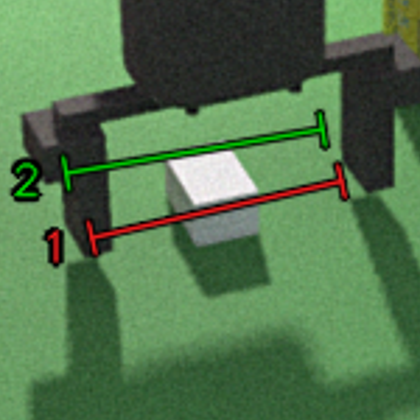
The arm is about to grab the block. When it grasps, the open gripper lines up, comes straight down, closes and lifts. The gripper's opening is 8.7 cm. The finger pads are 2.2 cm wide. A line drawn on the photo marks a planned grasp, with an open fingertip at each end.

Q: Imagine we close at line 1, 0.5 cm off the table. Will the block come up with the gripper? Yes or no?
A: Yes
